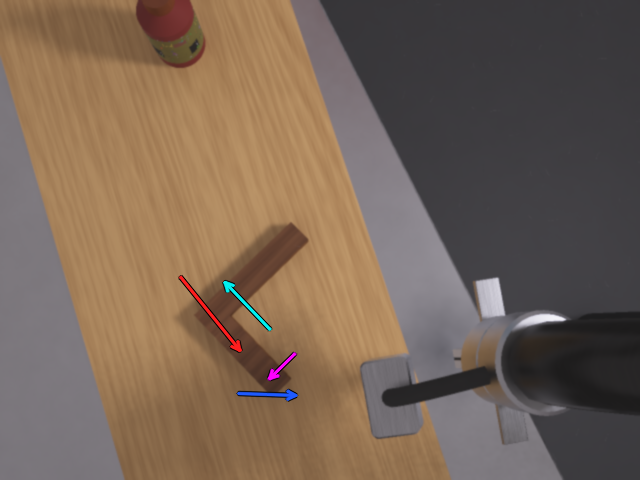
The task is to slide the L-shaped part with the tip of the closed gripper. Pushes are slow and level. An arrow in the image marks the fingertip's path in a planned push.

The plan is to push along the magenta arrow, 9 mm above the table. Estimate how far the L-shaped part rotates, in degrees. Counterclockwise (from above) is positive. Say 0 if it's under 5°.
-15
